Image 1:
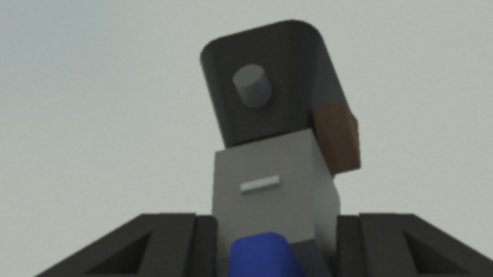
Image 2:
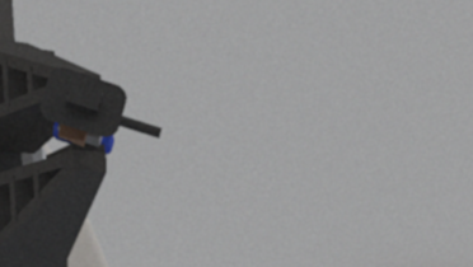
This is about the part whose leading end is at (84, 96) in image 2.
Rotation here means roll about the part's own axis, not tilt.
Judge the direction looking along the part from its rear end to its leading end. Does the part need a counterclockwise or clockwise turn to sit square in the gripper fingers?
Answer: Clockwise
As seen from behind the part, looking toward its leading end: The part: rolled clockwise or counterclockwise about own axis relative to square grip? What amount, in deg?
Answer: Counterclockwise, 18°
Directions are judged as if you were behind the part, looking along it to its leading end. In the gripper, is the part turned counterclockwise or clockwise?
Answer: Counterclockwise
